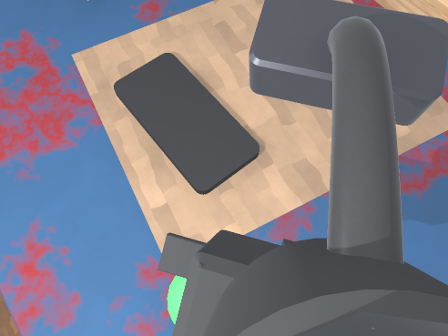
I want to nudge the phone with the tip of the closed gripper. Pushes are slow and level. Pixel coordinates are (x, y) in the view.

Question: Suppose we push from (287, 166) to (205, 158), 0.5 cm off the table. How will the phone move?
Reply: It slides, and turns clockwise by about 15° (seen from above).
